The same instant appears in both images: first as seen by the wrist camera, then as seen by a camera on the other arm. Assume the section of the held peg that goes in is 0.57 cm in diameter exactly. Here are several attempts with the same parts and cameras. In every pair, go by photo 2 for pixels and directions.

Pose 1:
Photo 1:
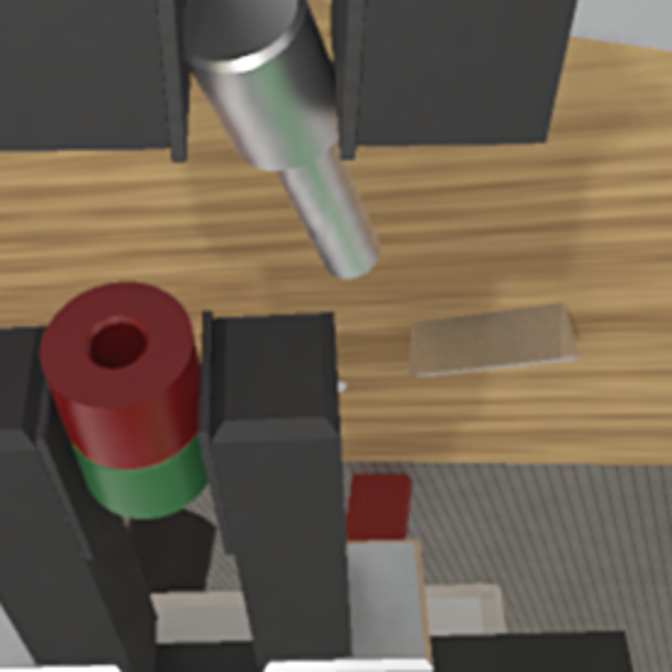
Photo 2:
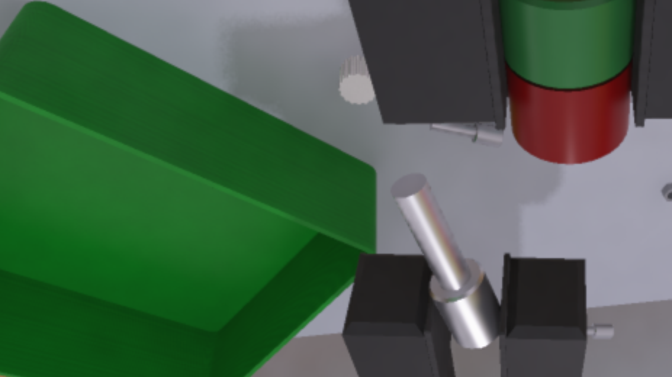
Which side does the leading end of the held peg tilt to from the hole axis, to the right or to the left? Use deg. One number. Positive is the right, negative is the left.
-11
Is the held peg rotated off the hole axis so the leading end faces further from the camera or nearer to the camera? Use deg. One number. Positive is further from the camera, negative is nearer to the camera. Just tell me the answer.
10
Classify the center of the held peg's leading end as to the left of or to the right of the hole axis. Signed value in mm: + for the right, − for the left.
-24

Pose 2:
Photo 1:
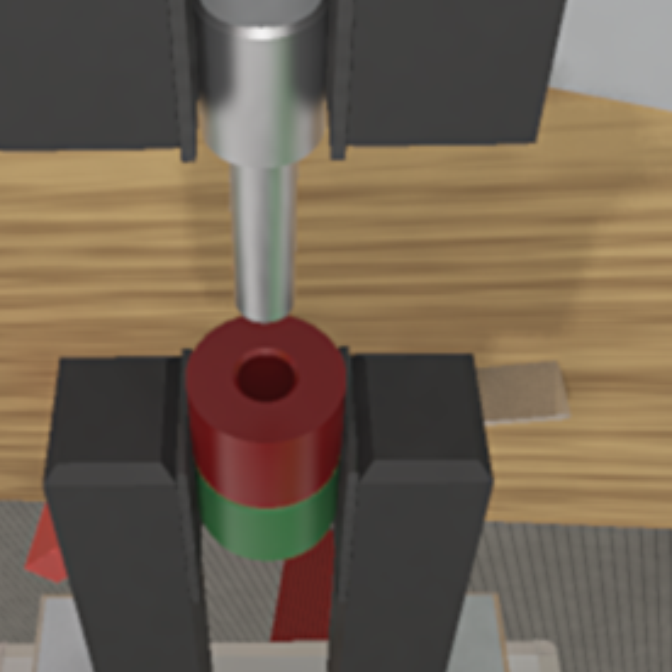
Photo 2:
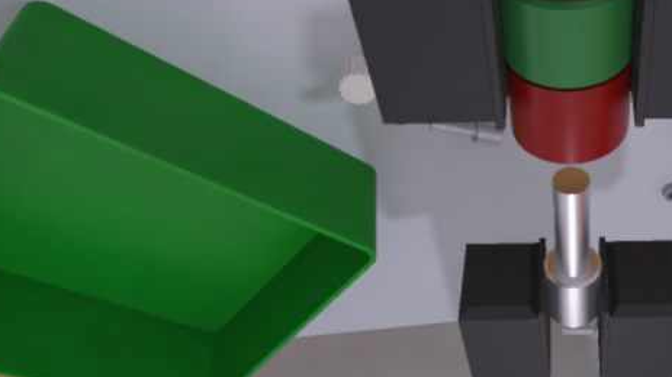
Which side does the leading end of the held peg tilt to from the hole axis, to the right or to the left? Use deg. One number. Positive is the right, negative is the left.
0
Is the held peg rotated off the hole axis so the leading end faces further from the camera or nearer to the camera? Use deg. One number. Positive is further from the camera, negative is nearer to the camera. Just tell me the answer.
0
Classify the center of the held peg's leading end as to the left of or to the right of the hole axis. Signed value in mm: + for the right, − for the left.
0

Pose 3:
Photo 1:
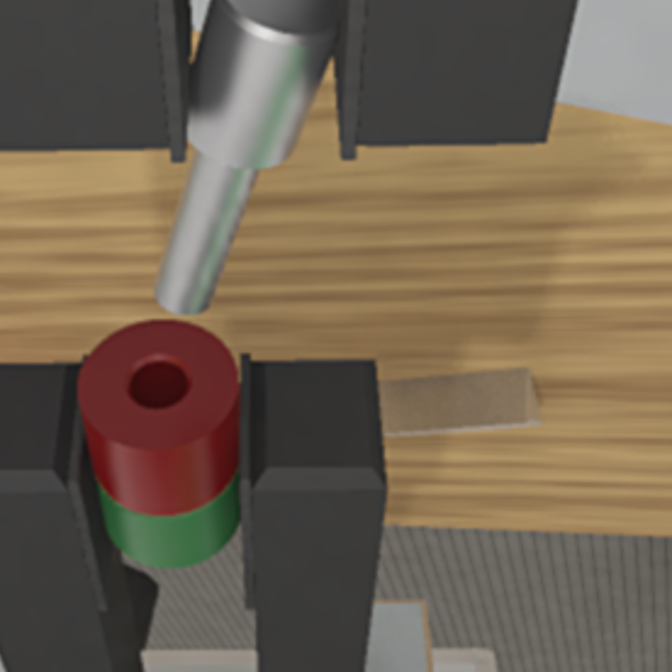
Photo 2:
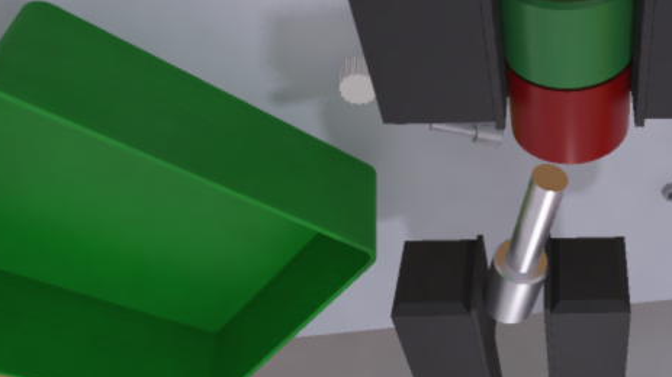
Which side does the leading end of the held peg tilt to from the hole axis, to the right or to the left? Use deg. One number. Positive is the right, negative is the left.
15
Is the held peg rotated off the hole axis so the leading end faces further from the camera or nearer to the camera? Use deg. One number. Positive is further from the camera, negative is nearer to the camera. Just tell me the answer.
1
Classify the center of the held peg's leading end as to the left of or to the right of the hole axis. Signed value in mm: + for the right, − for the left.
-3

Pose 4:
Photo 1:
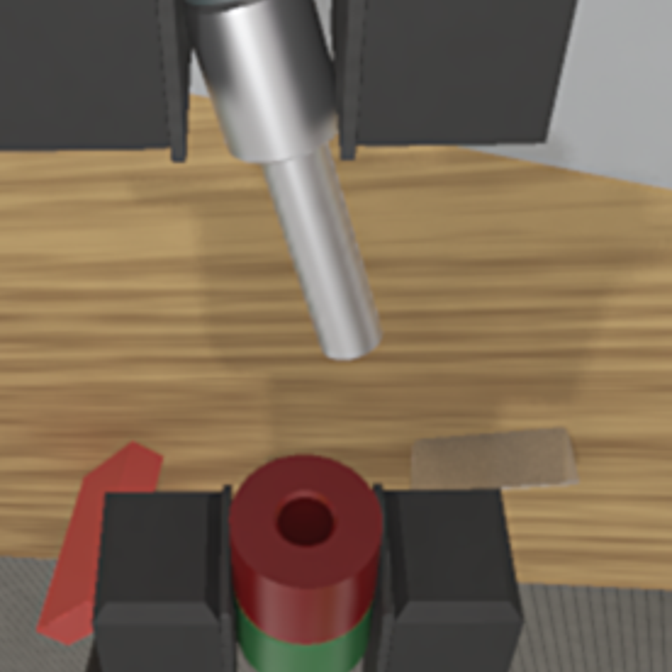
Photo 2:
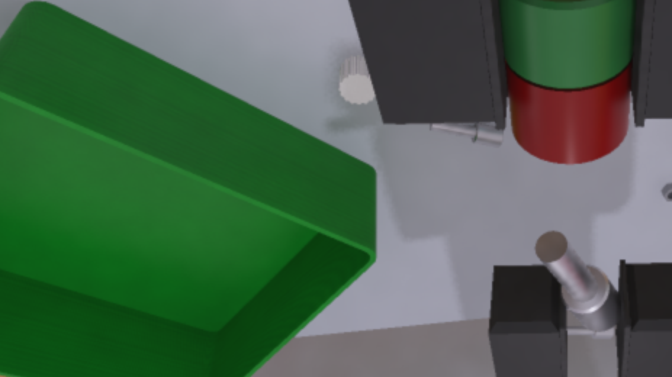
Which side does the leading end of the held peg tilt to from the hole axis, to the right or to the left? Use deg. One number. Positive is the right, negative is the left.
-16
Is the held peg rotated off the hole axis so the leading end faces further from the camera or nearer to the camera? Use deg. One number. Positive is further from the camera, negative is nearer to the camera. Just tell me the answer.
-13
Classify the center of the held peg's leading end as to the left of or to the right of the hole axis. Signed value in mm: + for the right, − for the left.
-4
